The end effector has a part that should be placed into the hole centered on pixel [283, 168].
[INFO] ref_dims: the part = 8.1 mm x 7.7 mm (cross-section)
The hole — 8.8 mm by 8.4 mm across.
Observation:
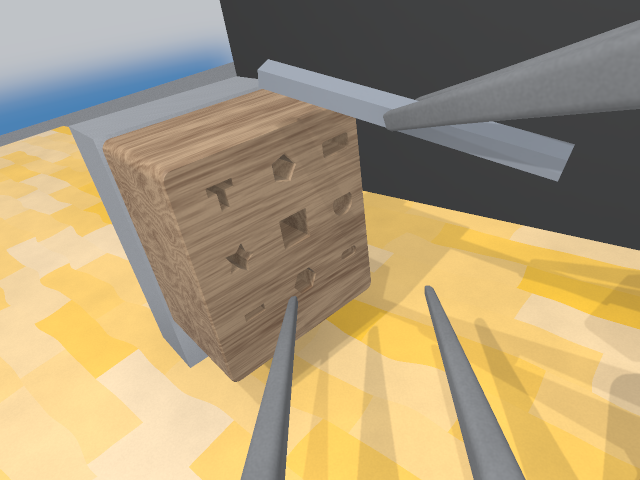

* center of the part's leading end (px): (265, 75)
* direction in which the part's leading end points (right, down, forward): [-0.83, -0.38, 0.40]
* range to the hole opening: 14.4 cm
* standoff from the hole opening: 1.4 mm
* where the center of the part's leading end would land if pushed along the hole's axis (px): (263, 74)
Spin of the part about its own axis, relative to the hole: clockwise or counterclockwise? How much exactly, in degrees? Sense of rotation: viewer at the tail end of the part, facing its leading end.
0 degrees
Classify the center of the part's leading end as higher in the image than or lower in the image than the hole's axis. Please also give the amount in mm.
higher, 25.6 mm
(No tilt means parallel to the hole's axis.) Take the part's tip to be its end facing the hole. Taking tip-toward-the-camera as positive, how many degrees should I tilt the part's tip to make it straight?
-19 degrees
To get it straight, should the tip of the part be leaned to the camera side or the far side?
Lean it 19° to the far side.
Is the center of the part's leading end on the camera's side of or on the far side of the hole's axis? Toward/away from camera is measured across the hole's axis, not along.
camera's side
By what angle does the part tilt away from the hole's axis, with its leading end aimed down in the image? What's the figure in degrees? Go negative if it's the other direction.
-5
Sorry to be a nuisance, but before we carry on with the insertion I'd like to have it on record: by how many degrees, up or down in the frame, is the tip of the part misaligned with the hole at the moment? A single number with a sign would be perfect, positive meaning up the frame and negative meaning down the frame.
+5°
